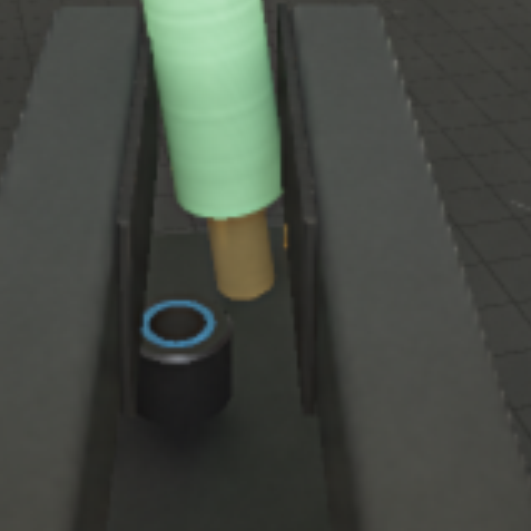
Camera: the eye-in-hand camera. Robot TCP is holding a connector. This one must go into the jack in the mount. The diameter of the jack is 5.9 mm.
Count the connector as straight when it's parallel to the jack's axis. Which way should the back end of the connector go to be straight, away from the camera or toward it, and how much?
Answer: Away from the camera, 3 degrees.
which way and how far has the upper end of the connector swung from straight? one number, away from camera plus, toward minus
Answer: -3°
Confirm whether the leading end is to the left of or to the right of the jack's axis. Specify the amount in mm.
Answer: 6.8 mm right
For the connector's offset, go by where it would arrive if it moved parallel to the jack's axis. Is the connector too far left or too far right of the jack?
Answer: right
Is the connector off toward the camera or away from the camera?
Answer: toward the camera
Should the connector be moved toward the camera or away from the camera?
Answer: away from the camera
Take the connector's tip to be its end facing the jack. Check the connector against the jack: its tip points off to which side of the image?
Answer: Right
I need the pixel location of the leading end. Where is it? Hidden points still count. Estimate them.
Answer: [247, 287]
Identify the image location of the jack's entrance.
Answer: [177, 323]
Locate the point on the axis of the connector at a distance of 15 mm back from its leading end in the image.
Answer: [224, 145]
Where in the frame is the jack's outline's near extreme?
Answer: [177, 341]
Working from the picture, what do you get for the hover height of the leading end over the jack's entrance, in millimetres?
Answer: 10.5
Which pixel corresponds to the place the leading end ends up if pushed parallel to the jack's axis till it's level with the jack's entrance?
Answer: [247, 386]
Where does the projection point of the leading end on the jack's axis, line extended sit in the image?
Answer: [176, 230]
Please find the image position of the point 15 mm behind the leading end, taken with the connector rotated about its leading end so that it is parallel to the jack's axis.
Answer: [246, 139]
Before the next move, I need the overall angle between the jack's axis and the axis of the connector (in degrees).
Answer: 8
